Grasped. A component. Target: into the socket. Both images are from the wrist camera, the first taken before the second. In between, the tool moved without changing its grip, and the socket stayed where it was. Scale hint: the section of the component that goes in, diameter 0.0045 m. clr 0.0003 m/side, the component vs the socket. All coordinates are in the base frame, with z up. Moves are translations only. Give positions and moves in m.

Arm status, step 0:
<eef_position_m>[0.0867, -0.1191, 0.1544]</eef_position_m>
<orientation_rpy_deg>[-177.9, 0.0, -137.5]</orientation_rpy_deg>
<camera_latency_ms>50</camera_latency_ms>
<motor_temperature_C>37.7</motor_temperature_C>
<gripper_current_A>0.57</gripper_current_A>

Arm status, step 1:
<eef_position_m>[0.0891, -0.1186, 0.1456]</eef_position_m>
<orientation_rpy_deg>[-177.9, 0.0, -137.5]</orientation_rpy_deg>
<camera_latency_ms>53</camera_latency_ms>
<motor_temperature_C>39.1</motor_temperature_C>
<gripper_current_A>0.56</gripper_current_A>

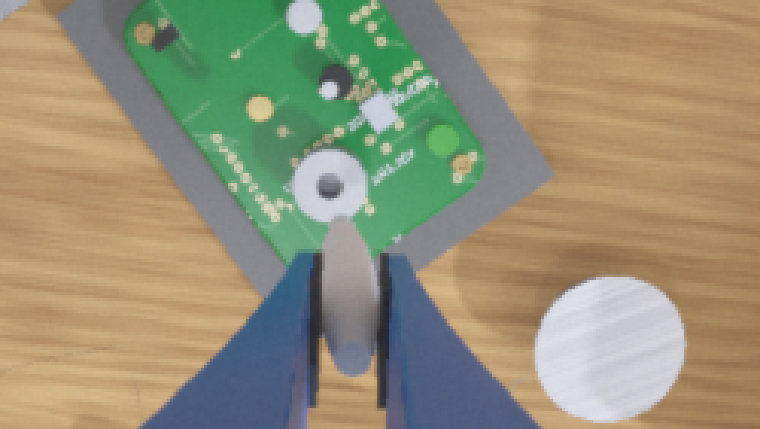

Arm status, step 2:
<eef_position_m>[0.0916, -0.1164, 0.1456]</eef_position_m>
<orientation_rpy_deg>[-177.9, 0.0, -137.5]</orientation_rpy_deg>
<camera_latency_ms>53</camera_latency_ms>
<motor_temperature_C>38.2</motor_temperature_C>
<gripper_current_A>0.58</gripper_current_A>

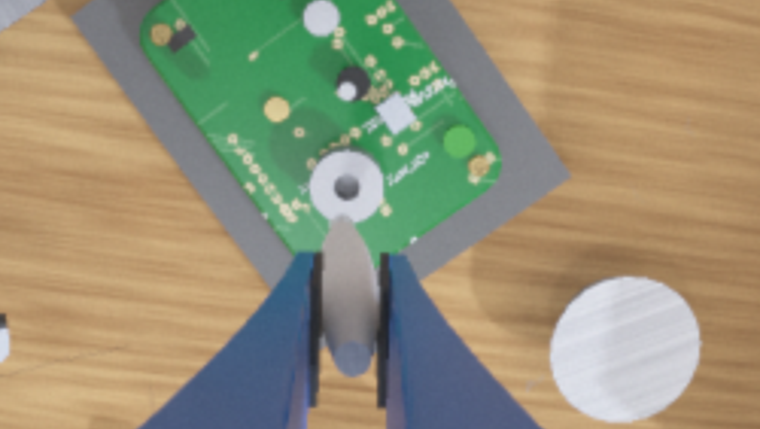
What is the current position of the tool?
[0.0916, -0.1164, 0.1456]
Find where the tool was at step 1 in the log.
[0.0891, -0.1186, 0.1456]
